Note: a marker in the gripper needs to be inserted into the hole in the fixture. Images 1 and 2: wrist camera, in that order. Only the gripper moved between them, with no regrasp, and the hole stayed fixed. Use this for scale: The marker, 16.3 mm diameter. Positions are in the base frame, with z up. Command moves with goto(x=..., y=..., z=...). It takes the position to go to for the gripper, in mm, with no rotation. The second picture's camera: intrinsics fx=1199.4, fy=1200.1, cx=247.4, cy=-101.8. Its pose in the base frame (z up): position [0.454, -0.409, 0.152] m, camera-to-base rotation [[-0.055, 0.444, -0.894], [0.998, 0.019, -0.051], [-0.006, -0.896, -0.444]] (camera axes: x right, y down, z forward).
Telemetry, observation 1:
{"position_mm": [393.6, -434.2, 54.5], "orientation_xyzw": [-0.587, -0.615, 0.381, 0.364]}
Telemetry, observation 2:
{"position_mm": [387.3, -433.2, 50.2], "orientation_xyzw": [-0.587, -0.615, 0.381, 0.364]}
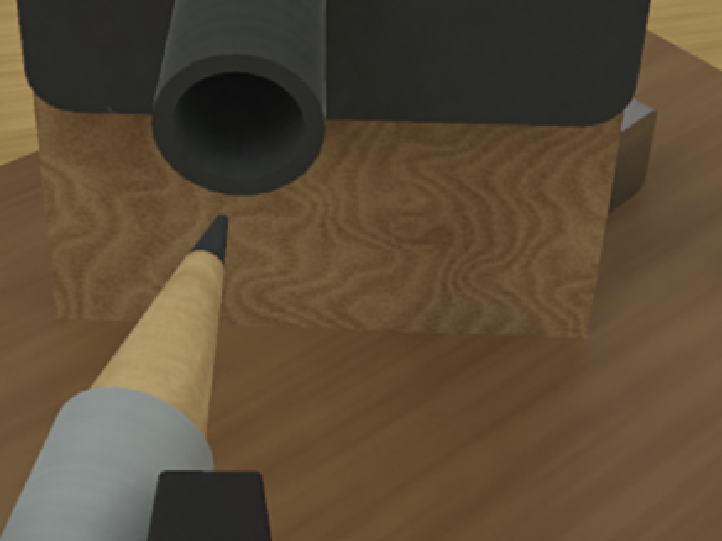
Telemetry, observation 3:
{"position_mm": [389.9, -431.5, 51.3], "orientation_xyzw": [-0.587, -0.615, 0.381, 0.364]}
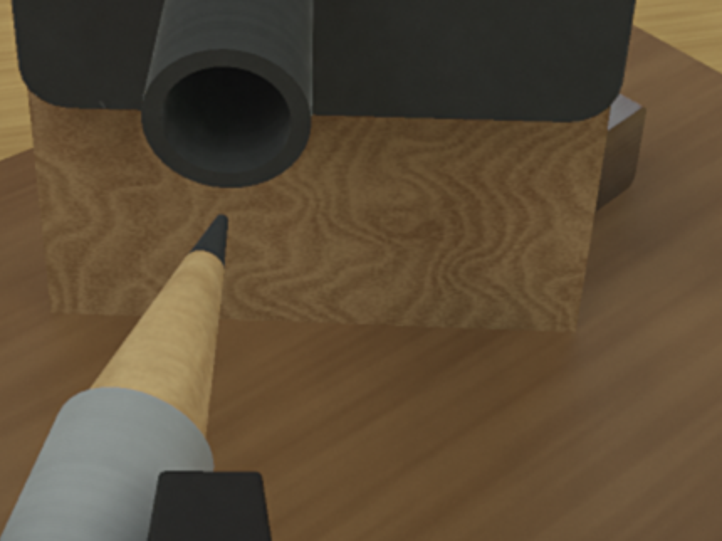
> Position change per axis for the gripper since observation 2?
[2.6, 1.7, 1.1]

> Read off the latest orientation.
[-0.587, -0.615, 0.381, 0.364]

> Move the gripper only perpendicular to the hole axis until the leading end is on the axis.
goto(x=389.9, y=-431.9, z=57.1)

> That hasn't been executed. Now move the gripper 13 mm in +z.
goto(x=389.9, y=-431.5, z=64.3)
